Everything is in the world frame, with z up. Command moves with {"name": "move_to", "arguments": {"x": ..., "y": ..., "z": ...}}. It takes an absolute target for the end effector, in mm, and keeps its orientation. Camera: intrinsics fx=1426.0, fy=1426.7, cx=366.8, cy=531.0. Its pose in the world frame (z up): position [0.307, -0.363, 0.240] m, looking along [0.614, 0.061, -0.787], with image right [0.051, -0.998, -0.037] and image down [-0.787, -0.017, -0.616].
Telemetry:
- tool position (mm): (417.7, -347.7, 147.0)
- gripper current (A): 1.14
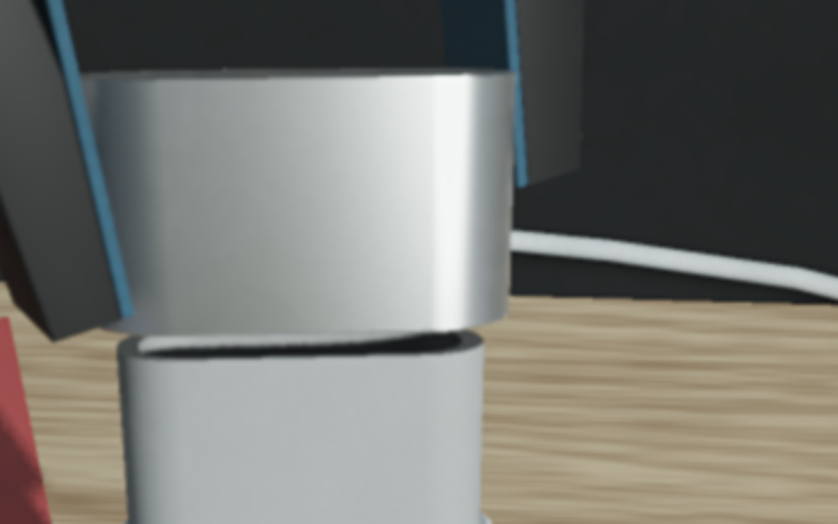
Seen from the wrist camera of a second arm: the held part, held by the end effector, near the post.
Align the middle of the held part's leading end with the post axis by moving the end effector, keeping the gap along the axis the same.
{"name": "move_to", "arguments": {"x": 417.6, "y": -347.8, "z": 147.1}}

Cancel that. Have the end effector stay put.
{"name": "move_to", "arguments": {"x": 417.7, "y": -347.7, "z": 147.0}}
